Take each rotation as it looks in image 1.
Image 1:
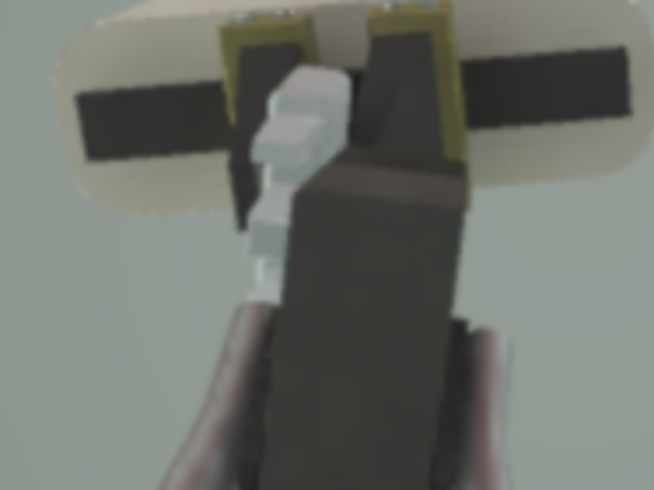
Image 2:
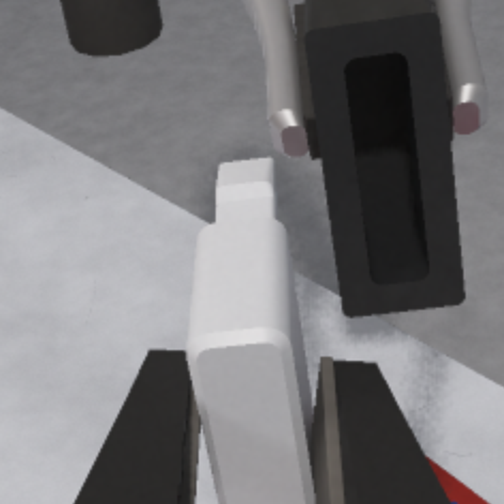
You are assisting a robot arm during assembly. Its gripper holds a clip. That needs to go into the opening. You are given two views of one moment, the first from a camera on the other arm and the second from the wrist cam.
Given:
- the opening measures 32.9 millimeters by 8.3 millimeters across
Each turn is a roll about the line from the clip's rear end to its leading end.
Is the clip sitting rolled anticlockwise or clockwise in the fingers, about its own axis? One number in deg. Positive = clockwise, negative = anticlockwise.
12.0
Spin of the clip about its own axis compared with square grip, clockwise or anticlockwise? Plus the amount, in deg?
12.0° clockwise
